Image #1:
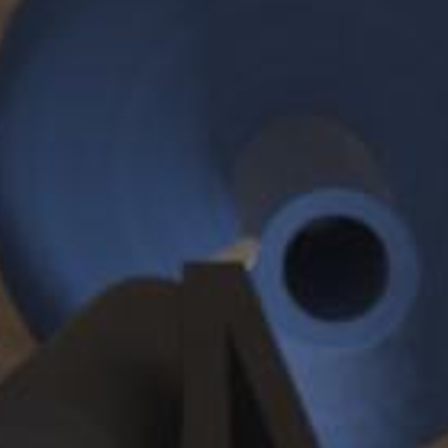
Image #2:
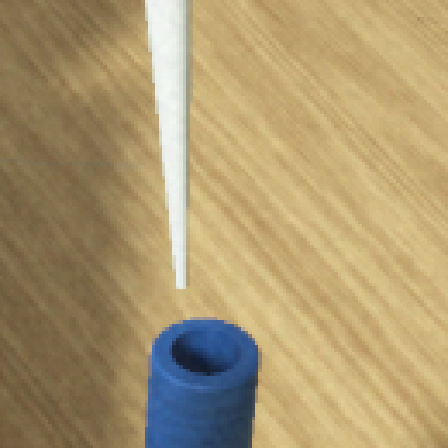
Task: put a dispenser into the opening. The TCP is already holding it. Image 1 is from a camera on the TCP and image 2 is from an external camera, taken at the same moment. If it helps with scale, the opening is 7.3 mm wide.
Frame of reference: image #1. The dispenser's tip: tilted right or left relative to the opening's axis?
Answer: Right
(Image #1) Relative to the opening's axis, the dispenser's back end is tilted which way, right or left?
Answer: Left
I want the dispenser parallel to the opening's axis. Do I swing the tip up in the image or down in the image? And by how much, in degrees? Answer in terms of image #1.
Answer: Up, 1 degree
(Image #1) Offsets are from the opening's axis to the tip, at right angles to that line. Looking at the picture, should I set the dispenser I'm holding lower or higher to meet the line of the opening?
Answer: lower
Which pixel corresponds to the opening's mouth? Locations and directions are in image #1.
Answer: (335, 268)
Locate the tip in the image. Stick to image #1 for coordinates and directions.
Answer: (250, 245)
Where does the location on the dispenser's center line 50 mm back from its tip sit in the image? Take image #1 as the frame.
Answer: (136, 376)
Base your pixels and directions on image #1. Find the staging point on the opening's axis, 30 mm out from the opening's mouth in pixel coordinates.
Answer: (364, 346)
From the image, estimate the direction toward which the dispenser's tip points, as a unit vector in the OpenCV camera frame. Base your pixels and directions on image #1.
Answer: [0.14, 0.05, 0.99]
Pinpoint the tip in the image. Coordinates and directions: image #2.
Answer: (182, 286)
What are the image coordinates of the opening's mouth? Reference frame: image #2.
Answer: (205, 351)
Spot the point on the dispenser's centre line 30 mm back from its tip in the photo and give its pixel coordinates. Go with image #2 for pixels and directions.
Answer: (170, 37)
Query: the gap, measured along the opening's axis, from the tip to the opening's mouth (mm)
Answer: 4 mm
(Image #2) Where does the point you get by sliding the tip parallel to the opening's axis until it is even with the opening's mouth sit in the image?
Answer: (179, 315)
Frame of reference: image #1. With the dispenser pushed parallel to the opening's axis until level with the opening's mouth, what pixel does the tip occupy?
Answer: (248, 236)
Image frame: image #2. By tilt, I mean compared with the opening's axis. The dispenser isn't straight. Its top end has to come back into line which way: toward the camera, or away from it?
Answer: toward
